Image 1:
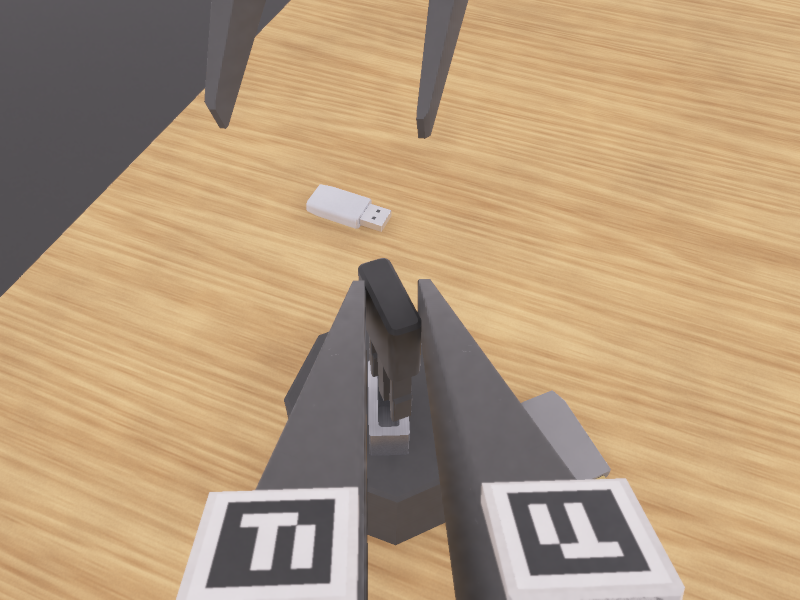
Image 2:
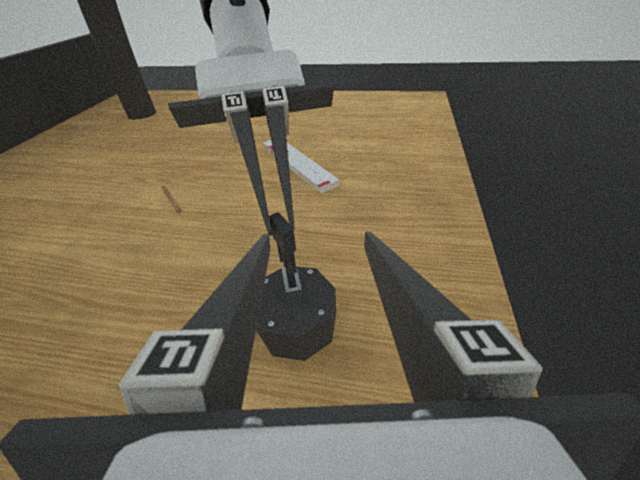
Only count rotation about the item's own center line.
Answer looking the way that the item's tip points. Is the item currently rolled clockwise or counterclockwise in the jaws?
Counterclockwise
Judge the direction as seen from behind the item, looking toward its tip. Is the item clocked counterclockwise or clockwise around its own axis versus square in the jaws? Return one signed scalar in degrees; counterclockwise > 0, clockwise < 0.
20
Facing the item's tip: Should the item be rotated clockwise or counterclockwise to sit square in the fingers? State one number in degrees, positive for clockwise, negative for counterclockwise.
-20
